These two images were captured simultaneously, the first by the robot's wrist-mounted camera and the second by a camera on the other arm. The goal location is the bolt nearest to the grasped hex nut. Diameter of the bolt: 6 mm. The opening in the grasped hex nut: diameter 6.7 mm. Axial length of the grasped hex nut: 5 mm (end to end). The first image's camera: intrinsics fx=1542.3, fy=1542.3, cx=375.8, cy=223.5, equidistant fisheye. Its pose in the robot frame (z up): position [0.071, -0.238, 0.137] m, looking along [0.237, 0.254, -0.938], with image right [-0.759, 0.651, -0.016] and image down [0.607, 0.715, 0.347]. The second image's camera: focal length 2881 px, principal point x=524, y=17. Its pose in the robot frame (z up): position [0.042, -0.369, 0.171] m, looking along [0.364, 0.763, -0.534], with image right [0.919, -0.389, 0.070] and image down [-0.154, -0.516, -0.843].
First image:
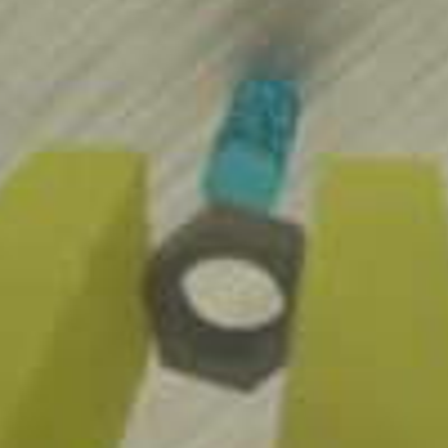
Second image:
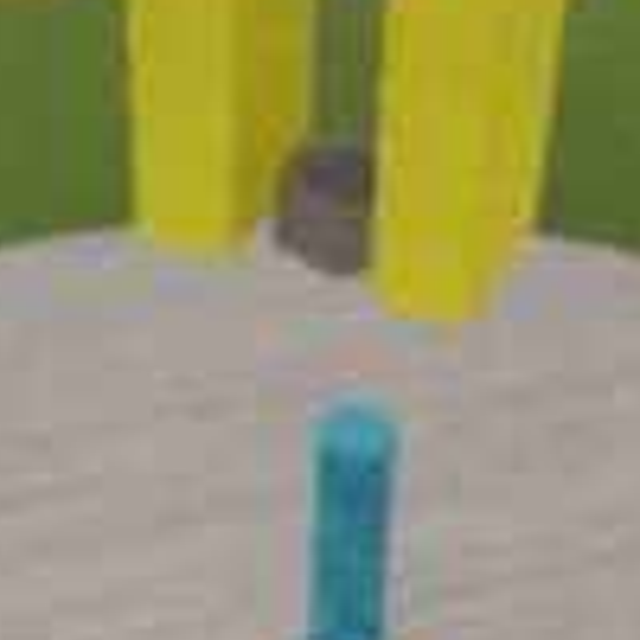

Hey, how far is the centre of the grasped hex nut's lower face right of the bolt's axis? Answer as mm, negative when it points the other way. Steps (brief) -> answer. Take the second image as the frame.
Leading end at x=347, y=235, bolt at x=356, y=428
Gap along the axis ≈ 17.2 mm
Pushed straight on, it lands at x=338, y=423
Its miss has a component of 17.9 px left
Scale that way ≈ 13.66 px/mm
Offset = 17.9 / 13.66 = 1.3 mm
Answer: -1.3

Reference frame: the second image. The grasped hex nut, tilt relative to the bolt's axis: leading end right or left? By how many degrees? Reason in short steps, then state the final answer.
Leading end at x=347, y=235
10 mm back along its center line: x=353, y=117
If it were straight, that would be at x=353, y=117
The difference has a component of 0.0 px left
At about 14.66 px/mm, that's 0.0 / 14.66 = 0.0 mm
Its back end leans asin(0.0 / 10) = 0° that way
Answer: 0 degrees
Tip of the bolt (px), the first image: x=241, y=186
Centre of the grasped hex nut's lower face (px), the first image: x=236, y=278
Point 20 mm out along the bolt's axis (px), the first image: x=208, y=295
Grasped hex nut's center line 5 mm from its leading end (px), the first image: x=228, y=311
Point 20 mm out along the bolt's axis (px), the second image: x=367, y=207
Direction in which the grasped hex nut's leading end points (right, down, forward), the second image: [-0.07, 0.84, 0.53]
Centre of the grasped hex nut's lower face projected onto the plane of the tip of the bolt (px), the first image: x=260, y=187
